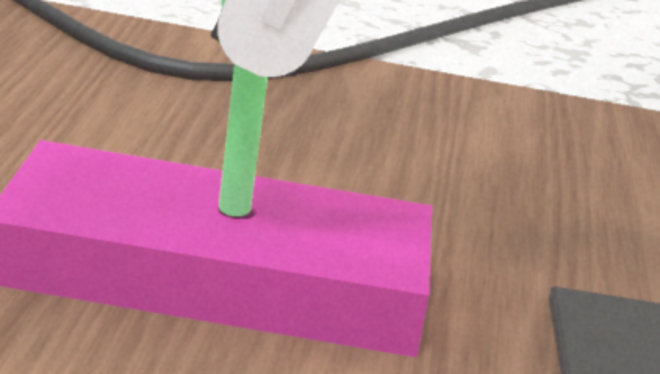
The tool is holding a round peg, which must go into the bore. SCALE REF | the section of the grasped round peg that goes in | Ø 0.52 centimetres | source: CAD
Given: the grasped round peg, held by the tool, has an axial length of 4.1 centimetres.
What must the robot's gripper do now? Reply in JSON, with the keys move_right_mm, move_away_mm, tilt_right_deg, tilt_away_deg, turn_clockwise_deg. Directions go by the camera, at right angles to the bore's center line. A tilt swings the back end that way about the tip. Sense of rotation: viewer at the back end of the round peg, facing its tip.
{"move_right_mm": 0.4, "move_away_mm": 1.3, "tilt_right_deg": 0, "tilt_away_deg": 12, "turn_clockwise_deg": 0}
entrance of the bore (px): (236,210)
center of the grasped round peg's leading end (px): (234,207)
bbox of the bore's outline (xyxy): [219, 202, 254, 218]
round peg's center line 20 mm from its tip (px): (247,102)
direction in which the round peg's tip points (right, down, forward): [-0.12, 0.80, 0.59]
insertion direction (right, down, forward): [-0.13, 0.90, 0.41]
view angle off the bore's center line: 65.3 degrees
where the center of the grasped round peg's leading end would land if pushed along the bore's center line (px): (233,213)
